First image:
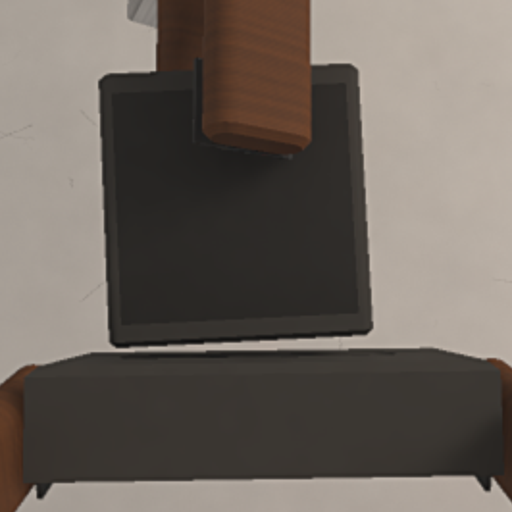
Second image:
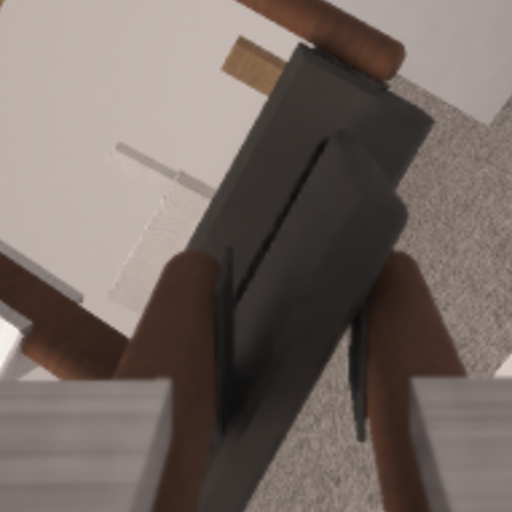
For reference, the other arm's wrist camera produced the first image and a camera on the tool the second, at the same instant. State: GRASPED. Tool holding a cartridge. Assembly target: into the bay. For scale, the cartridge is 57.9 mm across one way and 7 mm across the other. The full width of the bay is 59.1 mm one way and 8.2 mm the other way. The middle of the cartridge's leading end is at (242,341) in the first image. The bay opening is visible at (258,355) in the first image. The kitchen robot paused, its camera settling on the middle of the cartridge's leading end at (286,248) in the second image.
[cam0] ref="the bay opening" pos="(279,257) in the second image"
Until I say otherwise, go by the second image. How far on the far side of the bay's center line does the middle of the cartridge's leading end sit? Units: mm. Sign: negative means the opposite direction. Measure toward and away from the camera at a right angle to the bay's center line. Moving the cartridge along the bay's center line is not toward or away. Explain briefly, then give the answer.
The second image: leading end at (286,248), bay at (279,257)
The first image: leading end at (242,341), bay at (258,355)
Let g be the gap along the axis, d the offset away from the second image's camera, and s the offset to the right in the second image
s ≈ 1.6 mm
In the second image it looks -2.0 mm out along the axis: 0.35 g + 0.94 d - 0.01 s = -2.0
In the first image it looks 3.0 mm out along the axis: 1.0 g + 0.04 d + 0.08 s = 3.0
Solving: g = 3.0 mm, d = -3.2 mm
=> -3.2

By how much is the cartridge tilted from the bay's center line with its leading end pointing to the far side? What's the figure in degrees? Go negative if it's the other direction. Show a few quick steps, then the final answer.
If it were straight, the cartridge would be seen about 20° from end-on
It's seen about 17° from end-on
Its rear end leans 20 - 17 = 3° to the near side, so its leading end points to the far side
=> 3

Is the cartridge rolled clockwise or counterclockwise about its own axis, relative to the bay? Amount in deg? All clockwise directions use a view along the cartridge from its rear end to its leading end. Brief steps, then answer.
Across its leading end, its midline runs from (277,243) to (294,252)
Matched to the bay, that would run from (277,243) to (294,252)
So it's rolled about 0°
=> 0 degrees

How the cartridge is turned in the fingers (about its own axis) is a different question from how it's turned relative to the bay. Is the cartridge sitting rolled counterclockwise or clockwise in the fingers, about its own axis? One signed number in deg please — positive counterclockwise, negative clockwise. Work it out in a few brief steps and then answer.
Across its leading end, its midline runs from (277,243) to (294,252)
Square in the fingers, that would run from (276,248) to (296,248)
So it's rolled about 28° clockwise
=> -28

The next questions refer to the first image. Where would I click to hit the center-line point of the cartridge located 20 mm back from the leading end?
(237,251)

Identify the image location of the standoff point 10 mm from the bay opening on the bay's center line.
(258,309)

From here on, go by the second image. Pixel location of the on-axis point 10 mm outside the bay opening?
(278,274)

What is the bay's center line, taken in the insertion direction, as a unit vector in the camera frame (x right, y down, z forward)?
[-0.04, -0.15, 0.99]

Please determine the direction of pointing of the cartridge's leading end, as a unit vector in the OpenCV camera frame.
[-0.05, -0.11, 0.99]

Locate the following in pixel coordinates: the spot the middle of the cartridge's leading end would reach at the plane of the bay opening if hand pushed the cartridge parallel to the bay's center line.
(286,243)

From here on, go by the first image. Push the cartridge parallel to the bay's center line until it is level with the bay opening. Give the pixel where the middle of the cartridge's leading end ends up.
(242,355)

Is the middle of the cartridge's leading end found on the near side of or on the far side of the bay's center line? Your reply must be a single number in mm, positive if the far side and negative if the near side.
0.0

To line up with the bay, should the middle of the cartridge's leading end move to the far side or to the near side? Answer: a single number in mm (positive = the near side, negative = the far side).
0.0
